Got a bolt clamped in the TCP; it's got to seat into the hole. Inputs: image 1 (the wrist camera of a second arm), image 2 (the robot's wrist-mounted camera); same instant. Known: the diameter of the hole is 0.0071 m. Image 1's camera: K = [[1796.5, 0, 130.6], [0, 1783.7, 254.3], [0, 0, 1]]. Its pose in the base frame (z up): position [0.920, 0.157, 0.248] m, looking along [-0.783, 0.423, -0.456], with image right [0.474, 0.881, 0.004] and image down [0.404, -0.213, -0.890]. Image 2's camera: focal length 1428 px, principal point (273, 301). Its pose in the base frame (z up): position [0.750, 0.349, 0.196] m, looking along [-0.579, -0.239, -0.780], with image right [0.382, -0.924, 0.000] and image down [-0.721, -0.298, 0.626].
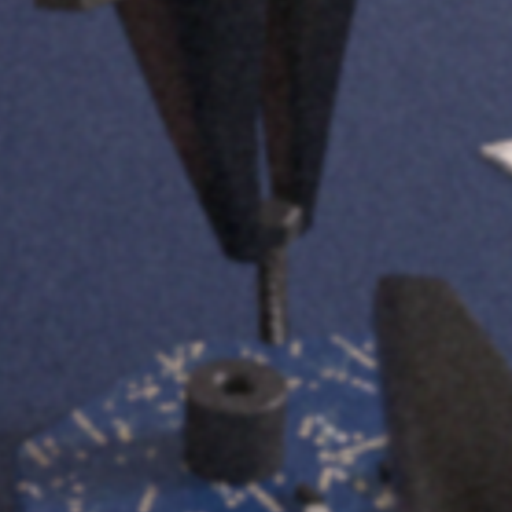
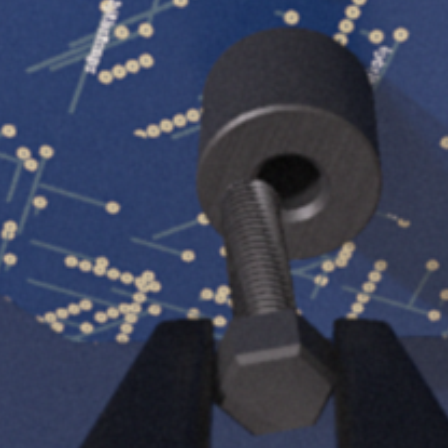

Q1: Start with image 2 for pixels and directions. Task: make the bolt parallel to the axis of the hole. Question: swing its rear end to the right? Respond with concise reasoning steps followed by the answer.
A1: Leading end at (248, 202)
20 mm back along its center line: (267, 333)
If it were straight, that would be at (245, 333)
The difference has a component of 22.2 px to the right
At about 11.41 px/mm, that's 22.2 / 11.41 = 1.9 mm
Its rear end leans asin(1.9 / 20) = 5° that way, so its leading end points to the left
So: no
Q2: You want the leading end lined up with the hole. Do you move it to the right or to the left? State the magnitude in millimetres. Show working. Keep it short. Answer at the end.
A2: Leading end at (248, 202), hole at (289, 187)
Gap along the axis ≈ 10.2 mm
Pushed straight in, it lands at (250, 146)
Its miss has a component of 39.2 px to the left
Scale that way ≈ 9.51 px/mm
Offset = 39.2 / 9.51 = 4.1 mm
So: right, 4.1 mm
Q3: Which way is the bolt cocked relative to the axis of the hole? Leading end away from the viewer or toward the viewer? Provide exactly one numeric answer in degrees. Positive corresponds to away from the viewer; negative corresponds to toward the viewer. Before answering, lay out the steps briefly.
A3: Leading end at (248, 202)
20 mm back along its center line: (267, 333)
If it were straight, that would be at (245, 333)
The difference has a component of 0.6 px away from the viewer
At about 8.78 px/mm, that's 0.6 / 8.78 = 0.1 mm
Its rear end leans asin(0.1 / 20) = 0° that way
So: 0
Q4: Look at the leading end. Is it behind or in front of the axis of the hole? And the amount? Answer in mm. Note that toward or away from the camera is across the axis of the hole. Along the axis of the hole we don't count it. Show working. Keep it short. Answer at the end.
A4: Image 2: leading end at (248, 202), hole at (289, 187)
Image 1: leading end at (273, 338), hole at (236, 383)
Let g be the gap along the axis, d the offset away from image 2's camera, and s the offset to the right in image 2
s ≈ -4.1 mm
In image 2 it looks 1.4 mm out along the axis: 0.56 g + 0.83 d + 0.02 s = 1.4
In image 1 it looks 8.9 mm out along the axis: 0.86 g + 0.3 d - 0.42 s = 8.9
Solving: g = 10.1 mm, d = -5.0 mm
So: in front, 5.0 mm
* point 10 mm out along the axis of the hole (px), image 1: (237, 338)
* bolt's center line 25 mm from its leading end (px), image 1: (270, 224)
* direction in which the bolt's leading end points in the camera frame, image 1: [0.06, 0.85, 0.52]
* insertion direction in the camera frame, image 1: [0.00, 0.89, 0.46]
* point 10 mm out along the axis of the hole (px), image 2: (289, 244)
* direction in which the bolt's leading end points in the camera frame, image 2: [-0.10, -0.63, 0.77]
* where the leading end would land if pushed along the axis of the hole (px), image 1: (270, 384)
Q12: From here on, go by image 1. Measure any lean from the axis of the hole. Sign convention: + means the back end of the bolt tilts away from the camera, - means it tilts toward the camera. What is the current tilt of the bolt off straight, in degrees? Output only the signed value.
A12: -4
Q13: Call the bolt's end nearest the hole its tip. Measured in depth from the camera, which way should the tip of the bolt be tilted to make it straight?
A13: Toward the camera
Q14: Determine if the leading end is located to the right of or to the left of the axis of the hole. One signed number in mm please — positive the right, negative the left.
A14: 6.6
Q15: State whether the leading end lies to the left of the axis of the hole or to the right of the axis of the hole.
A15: right
